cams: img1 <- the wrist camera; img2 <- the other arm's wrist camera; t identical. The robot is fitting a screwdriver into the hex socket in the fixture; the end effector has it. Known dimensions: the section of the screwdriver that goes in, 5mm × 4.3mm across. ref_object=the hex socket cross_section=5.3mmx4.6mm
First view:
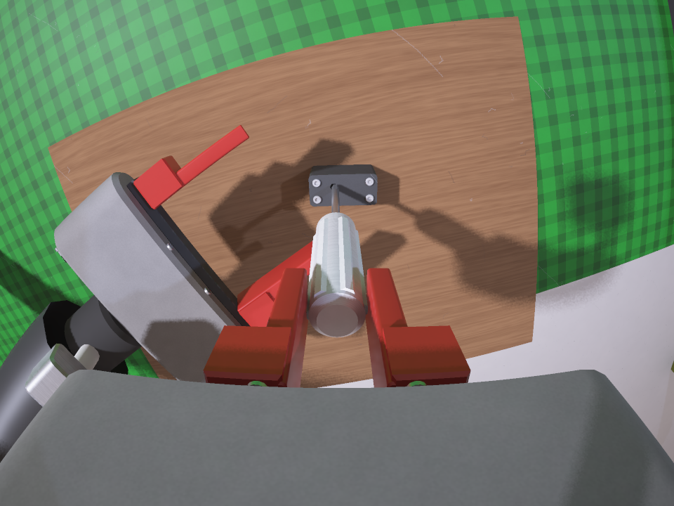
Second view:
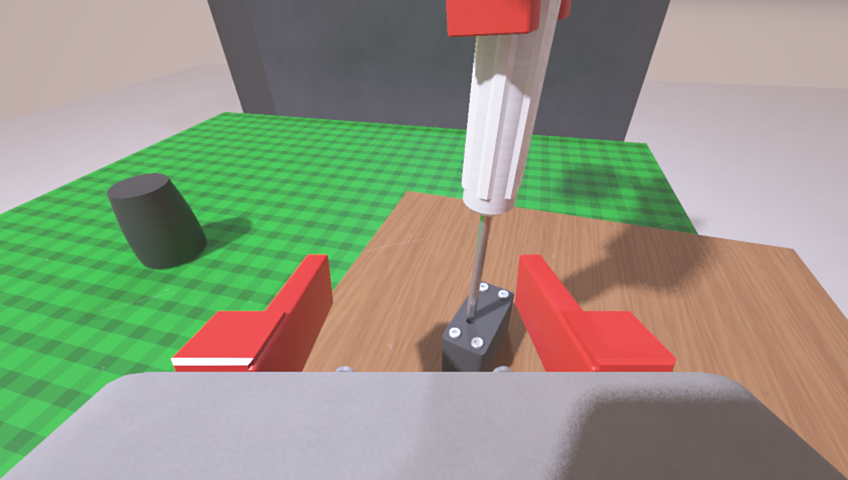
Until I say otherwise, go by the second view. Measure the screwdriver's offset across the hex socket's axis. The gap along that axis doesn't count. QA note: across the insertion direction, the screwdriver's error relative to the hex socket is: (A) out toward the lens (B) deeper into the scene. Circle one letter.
B
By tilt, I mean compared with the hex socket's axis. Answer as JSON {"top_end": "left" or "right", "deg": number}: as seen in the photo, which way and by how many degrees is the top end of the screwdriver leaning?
{"top_end": "right", "deg": 3}
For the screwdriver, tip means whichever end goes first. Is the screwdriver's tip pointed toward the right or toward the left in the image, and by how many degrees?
Toward the left, 3°
